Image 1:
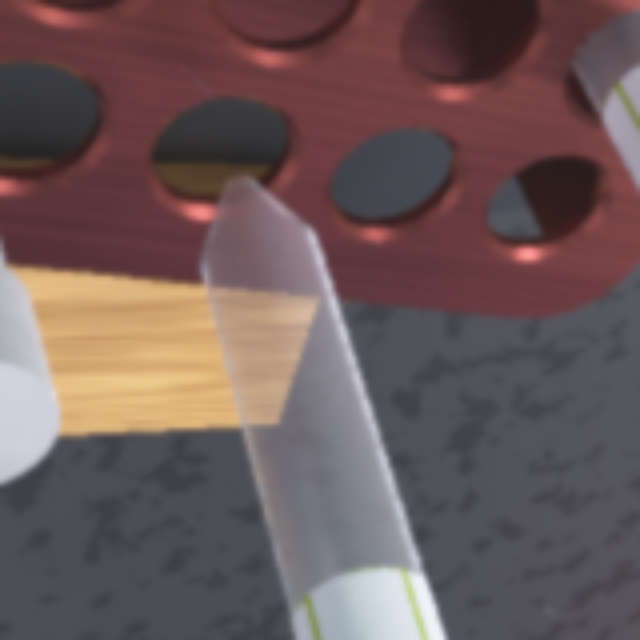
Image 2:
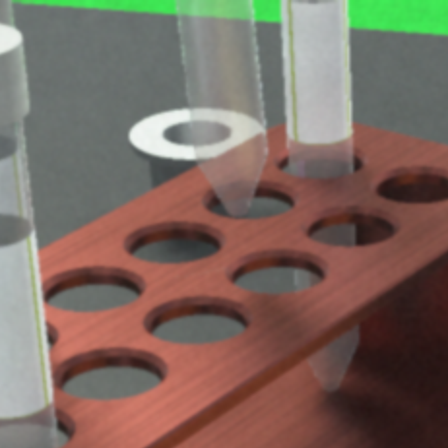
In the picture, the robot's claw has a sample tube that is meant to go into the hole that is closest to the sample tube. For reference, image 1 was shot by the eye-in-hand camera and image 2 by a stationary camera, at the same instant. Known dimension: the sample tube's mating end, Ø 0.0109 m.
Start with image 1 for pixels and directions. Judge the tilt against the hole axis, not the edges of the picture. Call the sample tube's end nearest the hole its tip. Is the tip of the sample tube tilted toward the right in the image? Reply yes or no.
yes

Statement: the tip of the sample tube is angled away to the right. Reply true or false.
true

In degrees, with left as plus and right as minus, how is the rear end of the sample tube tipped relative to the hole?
+3°

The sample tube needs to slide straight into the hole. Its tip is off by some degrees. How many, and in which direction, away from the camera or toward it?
2 degrees, away from the camera.

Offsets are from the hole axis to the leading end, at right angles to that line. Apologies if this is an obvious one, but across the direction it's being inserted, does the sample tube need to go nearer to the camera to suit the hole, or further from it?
further

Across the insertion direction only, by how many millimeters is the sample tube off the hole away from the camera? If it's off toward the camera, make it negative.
-5.6 mm
